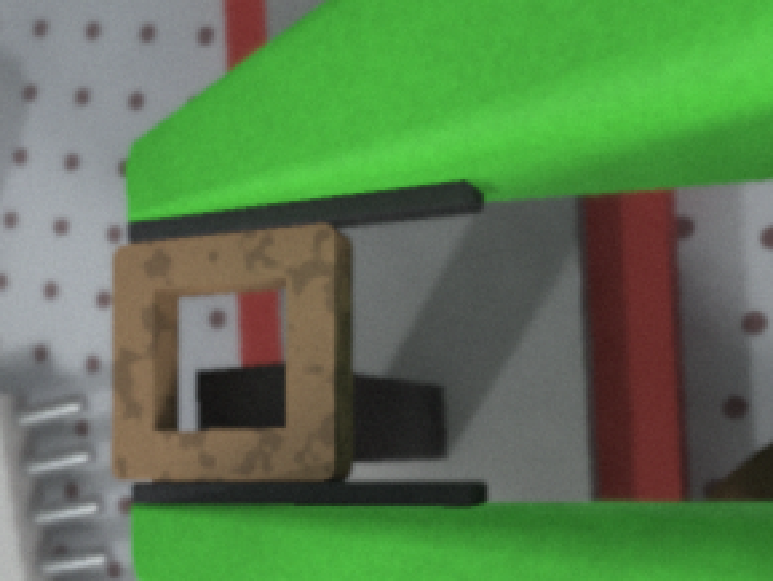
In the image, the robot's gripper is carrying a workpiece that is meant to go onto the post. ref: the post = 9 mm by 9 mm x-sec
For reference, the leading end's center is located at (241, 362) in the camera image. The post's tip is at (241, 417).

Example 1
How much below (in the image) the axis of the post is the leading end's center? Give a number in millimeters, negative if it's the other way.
-4.7
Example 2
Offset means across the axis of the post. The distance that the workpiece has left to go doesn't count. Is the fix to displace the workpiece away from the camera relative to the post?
Yes
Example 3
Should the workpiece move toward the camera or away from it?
away
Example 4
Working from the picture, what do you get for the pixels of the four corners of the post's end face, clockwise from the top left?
(194, 370), (285, 361), (290, 466), (199, 470)
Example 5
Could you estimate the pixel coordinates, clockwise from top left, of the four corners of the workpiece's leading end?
(139, 255), (353, 234), (354, 480), (138, 481)
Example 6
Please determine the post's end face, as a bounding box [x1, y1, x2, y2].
[194, 361, 290, 470]
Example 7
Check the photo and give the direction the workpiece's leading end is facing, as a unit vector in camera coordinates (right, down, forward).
[0.45, 0.03, 0.89]
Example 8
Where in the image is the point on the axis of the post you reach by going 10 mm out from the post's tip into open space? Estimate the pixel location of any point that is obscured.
(186, 414)
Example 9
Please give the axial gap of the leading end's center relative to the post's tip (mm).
3.8
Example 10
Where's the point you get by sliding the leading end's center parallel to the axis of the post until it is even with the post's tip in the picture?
(261, 365)
